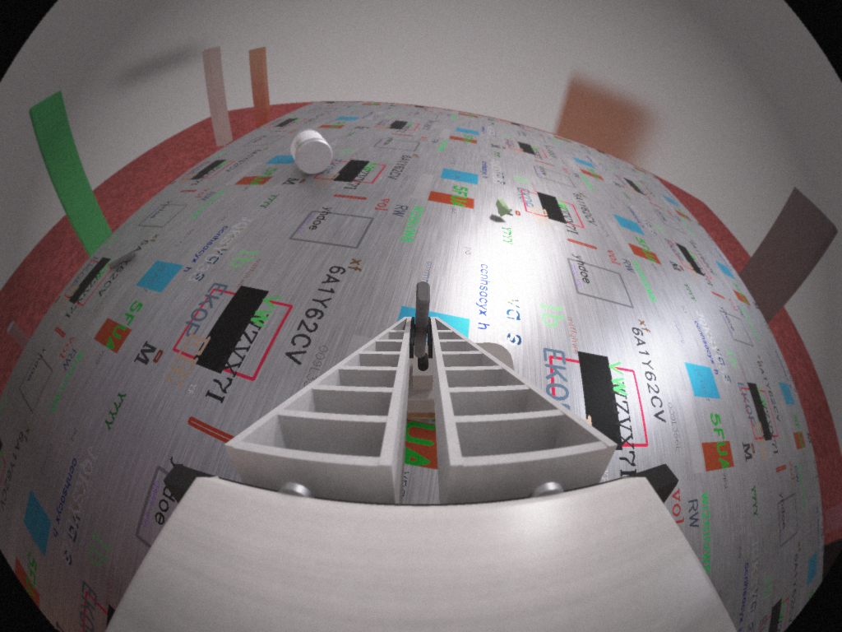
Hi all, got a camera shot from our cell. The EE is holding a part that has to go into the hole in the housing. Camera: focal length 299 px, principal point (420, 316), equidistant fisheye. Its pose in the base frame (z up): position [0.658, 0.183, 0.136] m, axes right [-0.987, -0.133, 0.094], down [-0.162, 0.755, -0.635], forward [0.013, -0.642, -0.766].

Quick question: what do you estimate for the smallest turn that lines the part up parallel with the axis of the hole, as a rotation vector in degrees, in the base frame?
[1, 2, 0]
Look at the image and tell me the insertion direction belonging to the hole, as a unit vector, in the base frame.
[-0.09, -0.01, -1.00]
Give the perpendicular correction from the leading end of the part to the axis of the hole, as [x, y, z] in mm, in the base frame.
[-1.6, -0.3, 0.2]
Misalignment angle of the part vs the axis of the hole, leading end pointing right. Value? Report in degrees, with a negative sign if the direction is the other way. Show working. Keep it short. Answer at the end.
Leading end at (419, 348)
30 mm back along its center line: (422, 307)
If it were straight, that would be at (419, 305)
The difference has a component of 2.9 px right
At about 2.6 px/mm, that's 2.9 / 2.6 = 1.1 mm
Its tail end leans asin(1.1 / 30) = 2° that way, so its leading end points left
=> -2
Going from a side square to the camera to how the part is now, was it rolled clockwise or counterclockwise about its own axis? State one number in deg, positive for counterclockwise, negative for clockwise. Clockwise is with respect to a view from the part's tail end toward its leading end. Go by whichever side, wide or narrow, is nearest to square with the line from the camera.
3
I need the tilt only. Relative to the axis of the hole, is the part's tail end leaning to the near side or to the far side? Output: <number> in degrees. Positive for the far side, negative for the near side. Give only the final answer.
-1
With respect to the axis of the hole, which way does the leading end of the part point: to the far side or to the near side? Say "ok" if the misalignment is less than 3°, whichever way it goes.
ok
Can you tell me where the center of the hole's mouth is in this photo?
(423, 361)
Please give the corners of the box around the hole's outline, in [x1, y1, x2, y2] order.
[417, 352, 428, 370]
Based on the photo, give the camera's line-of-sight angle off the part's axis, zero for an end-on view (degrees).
32°
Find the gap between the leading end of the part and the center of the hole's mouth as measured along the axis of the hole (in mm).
11.6 mm
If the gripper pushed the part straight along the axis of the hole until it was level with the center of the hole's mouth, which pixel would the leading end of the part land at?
(419, 361)
